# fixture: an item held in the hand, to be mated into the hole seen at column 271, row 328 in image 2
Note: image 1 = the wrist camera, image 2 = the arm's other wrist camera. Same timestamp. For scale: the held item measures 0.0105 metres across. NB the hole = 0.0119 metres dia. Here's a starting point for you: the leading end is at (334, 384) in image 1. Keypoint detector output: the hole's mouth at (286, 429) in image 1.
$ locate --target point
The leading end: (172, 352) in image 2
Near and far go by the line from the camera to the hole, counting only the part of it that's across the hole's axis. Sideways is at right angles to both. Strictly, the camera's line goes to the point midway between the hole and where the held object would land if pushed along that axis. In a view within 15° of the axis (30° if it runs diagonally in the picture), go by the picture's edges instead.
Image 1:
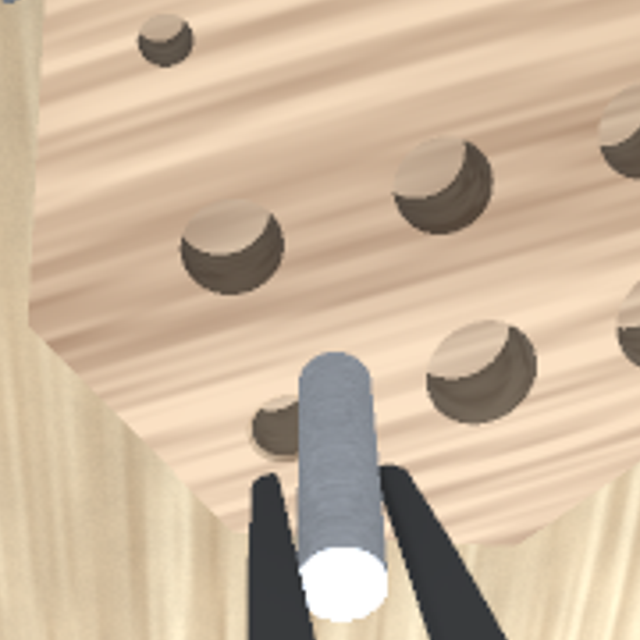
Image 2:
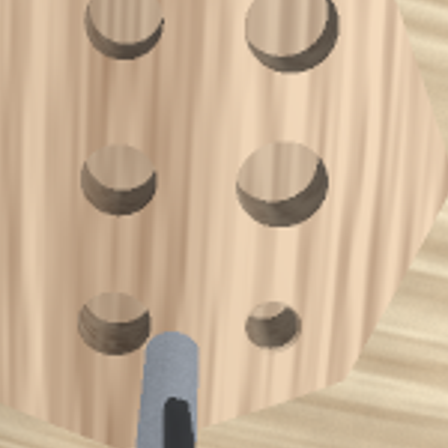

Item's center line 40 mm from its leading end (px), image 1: (341, 552)
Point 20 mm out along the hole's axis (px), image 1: (303, 494)
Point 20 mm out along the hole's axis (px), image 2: (280, 370)
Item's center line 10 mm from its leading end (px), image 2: (170, 382)
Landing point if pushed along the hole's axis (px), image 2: (171, 292)
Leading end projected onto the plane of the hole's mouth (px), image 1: (304, 299)
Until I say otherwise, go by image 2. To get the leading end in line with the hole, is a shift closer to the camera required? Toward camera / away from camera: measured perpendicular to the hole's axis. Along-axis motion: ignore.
No
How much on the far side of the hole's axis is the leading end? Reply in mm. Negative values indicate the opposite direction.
-12.2
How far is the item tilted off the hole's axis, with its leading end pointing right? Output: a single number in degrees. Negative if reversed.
3
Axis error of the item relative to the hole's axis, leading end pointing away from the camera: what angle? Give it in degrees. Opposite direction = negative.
-8
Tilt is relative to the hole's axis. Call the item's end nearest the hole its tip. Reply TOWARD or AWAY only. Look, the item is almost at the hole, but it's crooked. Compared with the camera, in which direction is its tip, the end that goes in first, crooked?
TOWARD
